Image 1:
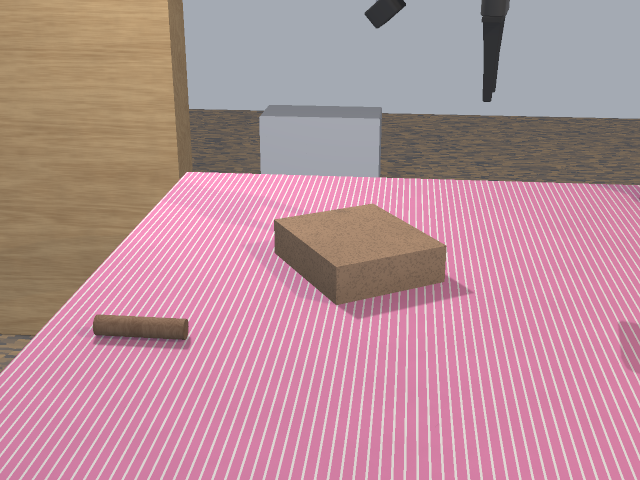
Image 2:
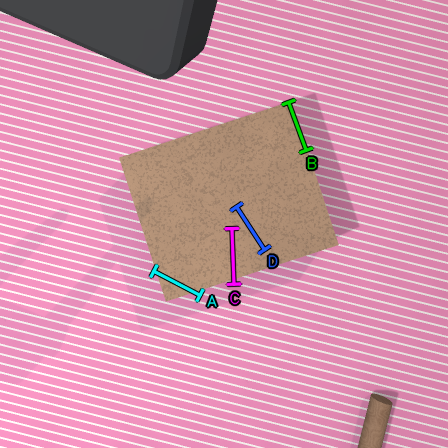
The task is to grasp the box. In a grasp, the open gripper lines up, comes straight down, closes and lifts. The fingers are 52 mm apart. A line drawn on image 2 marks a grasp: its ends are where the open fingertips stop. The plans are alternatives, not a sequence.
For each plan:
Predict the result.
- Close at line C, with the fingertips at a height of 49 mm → The fingers miss it, and close on air.
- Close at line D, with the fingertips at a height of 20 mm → A finger hits the box on the way in.
